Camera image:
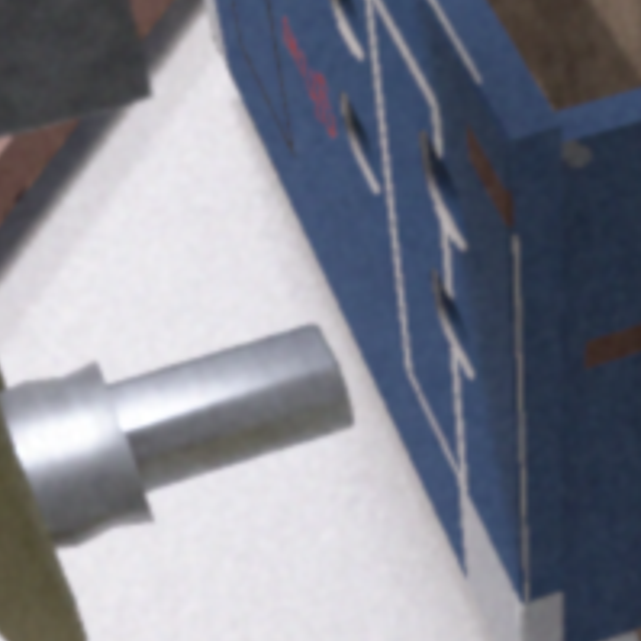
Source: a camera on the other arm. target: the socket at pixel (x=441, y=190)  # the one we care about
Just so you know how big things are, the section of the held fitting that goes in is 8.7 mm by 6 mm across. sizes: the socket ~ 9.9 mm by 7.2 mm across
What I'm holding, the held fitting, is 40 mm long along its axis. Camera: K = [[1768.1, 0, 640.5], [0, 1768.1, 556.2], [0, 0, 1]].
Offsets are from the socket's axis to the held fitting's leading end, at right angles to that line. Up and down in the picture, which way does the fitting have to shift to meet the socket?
Up
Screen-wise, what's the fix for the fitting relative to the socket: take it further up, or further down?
Take it further up on the screen.
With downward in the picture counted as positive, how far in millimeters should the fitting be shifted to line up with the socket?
-10.9 mm
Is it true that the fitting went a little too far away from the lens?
No
